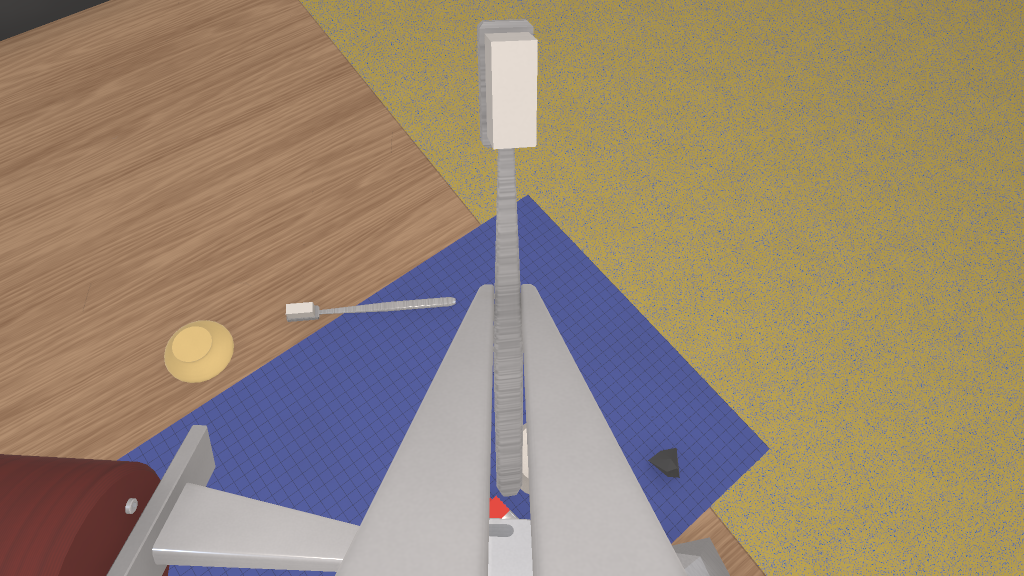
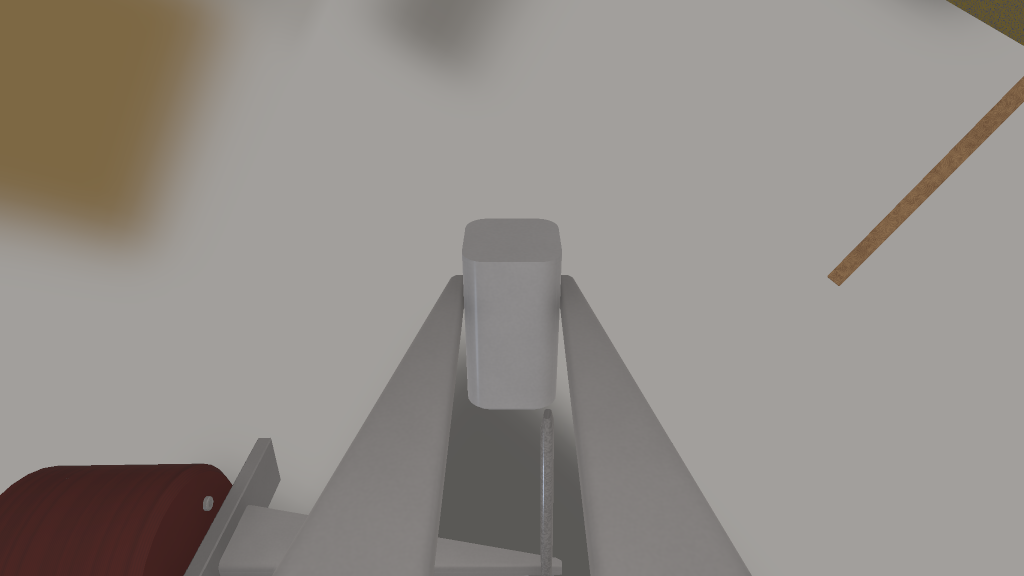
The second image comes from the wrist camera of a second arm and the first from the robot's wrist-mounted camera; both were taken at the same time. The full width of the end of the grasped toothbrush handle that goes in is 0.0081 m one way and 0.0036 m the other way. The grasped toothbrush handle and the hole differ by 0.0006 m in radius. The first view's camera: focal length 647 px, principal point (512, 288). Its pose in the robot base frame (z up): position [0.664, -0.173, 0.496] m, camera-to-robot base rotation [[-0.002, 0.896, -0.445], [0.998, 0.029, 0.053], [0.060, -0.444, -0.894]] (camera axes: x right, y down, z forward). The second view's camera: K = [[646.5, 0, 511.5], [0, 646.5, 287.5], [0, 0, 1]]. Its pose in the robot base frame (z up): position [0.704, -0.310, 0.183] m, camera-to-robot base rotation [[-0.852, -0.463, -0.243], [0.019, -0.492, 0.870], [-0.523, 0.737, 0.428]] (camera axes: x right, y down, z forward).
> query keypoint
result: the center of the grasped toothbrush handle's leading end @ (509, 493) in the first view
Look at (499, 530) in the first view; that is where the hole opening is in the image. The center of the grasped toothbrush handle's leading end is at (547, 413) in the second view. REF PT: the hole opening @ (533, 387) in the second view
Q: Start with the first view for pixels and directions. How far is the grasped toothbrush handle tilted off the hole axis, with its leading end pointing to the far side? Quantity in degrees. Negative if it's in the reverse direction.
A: -1
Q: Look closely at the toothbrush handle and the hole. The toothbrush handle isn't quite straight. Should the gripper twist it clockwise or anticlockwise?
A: clockwise
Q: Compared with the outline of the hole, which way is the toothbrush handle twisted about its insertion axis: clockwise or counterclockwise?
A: It's twisted counterclockwise.
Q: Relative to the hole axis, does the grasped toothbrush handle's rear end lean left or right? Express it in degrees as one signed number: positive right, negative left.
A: -3
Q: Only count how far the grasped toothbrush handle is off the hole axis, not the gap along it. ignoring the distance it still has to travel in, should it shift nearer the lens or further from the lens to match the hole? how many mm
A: nearer the lens, 4.6 mm
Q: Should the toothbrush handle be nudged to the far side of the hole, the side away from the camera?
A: No
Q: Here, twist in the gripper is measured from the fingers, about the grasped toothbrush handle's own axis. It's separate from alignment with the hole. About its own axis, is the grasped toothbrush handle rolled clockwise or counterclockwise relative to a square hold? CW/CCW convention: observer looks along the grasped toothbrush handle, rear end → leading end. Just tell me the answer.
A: Counterclockwise
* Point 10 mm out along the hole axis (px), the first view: (500, 509)
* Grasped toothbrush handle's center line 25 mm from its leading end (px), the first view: (509, 434)
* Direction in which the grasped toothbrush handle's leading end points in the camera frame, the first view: [0.01, 0.86, 0.51]
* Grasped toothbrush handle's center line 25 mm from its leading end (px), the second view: (547, 478)
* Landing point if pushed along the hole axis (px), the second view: (548, 381)
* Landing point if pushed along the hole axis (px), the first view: (507, 518)
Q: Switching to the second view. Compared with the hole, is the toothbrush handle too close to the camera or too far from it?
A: Too far
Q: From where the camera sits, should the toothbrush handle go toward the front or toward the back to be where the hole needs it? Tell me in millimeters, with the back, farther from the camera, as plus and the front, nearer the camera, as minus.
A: -3.0 mm
